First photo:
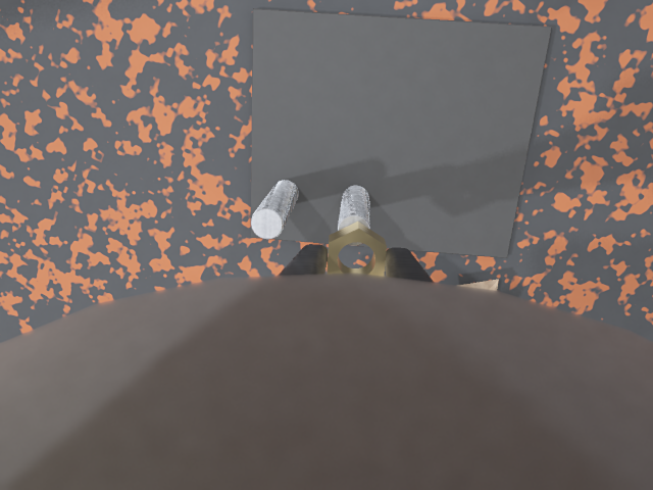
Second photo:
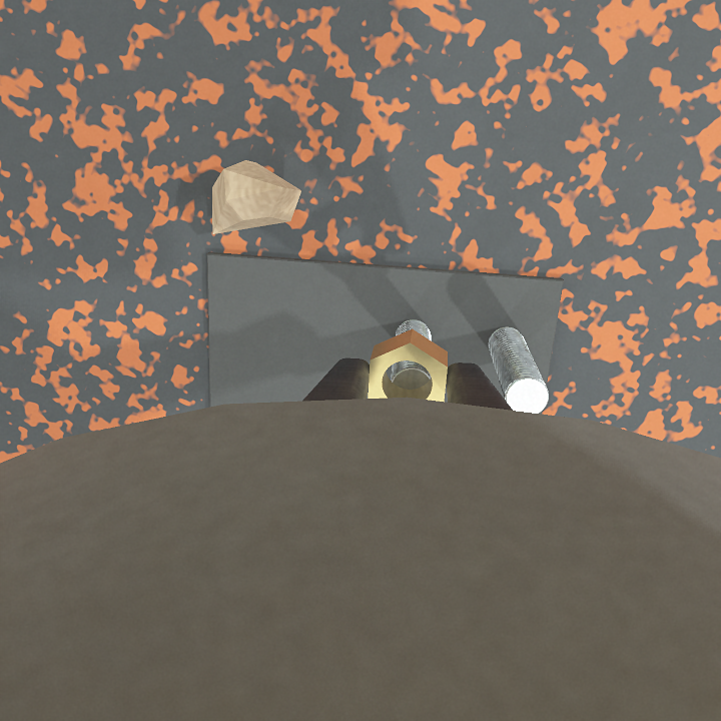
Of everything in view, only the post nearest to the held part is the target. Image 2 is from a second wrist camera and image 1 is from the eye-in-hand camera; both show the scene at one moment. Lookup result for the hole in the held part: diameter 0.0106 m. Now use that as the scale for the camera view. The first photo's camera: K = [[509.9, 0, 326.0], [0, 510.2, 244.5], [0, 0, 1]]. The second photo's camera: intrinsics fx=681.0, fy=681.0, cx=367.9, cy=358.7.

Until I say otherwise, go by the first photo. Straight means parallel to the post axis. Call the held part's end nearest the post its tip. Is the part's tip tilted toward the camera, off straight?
No.
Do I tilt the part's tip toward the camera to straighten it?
Yes.
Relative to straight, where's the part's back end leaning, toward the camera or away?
It's leaning toward the camera.
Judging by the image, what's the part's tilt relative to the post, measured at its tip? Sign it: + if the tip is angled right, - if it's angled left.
-2°
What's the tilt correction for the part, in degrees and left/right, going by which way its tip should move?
2° right
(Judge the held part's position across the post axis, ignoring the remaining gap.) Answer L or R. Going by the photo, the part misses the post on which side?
R
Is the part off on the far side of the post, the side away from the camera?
Yes
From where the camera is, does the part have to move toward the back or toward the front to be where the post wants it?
front
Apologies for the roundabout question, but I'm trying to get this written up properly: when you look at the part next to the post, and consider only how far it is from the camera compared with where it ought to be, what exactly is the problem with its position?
It's too far from the camera
